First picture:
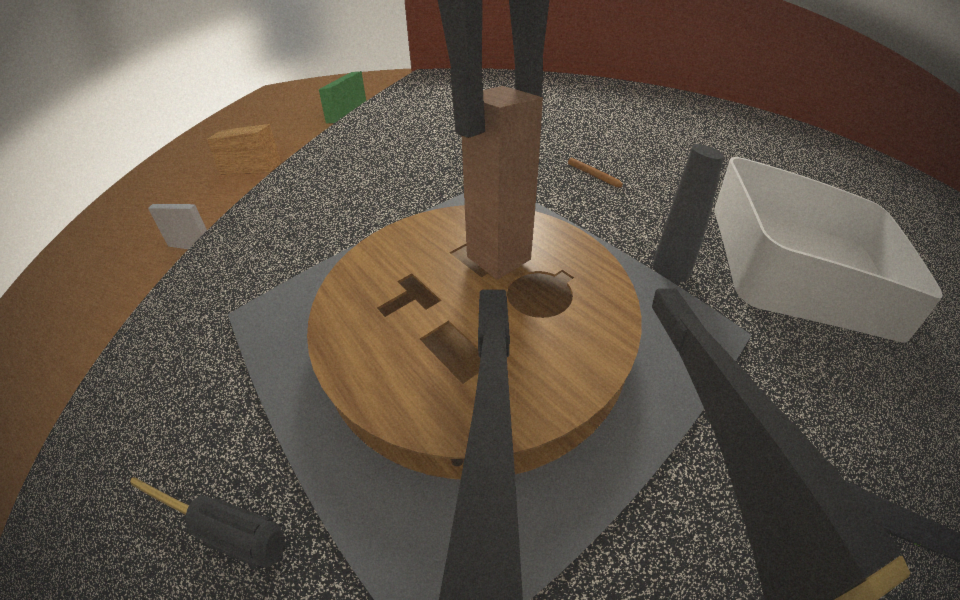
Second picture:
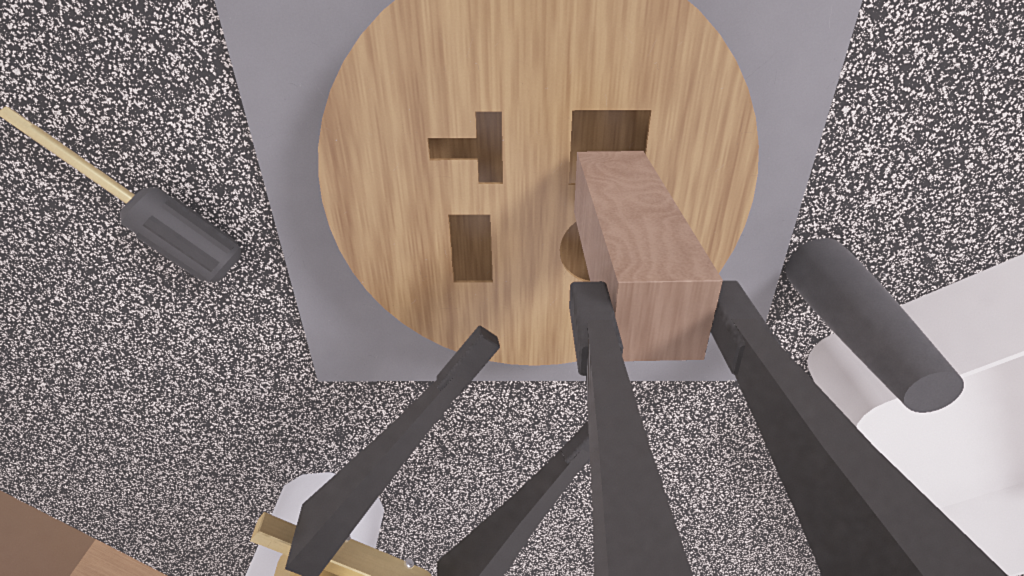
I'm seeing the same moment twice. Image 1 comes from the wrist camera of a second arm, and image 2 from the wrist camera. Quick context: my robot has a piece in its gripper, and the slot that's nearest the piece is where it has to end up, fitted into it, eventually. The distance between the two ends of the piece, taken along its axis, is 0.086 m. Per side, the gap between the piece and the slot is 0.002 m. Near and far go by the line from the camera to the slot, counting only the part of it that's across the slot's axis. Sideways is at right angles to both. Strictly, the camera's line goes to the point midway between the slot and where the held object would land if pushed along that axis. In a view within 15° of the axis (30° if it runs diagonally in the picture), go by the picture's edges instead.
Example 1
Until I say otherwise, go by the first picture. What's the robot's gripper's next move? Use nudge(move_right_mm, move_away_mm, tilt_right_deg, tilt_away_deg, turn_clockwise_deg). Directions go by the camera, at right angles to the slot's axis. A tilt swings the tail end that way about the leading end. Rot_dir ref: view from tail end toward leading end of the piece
nudge(-7.7, 8.7, -1, 0, 0)

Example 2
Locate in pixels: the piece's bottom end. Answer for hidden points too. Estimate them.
(498, 258)

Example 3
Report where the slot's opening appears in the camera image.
(484, 253)

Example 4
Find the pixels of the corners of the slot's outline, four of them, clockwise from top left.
(448, 252), (487, 232), (520, 254), (481, 277)

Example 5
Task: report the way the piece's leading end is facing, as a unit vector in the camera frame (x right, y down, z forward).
[0.00, 0.72, 0.70]

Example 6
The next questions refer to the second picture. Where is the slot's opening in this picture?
(608, 148)

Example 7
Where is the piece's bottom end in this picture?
(607, 182)

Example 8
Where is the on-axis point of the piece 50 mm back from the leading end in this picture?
(633, 248)

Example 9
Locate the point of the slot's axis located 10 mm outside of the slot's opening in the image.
(612, 158)

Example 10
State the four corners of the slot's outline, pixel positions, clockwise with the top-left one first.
(572, 110), (651, 110), (642, 184), (568, 185)

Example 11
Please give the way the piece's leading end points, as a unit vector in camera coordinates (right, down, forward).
[-0.02, -0.55, 0.84]

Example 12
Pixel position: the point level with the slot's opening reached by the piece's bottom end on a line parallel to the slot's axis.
(606, 179)

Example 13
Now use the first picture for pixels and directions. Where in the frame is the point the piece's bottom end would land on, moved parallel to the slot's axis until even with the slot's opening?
(498, 263)
